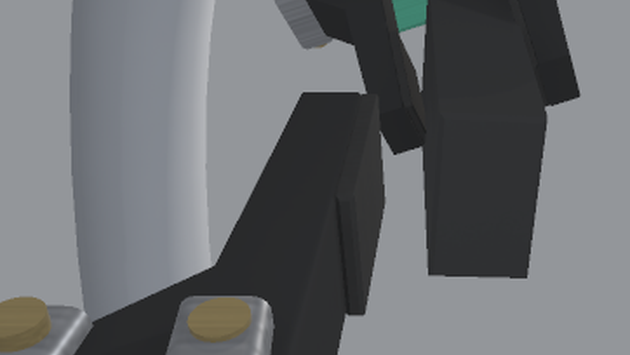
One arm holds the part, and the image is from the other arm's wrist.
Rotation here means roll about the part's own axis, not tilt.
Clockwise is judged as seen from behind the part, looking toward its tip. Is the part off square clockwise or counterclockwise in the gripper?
Counterclockwise
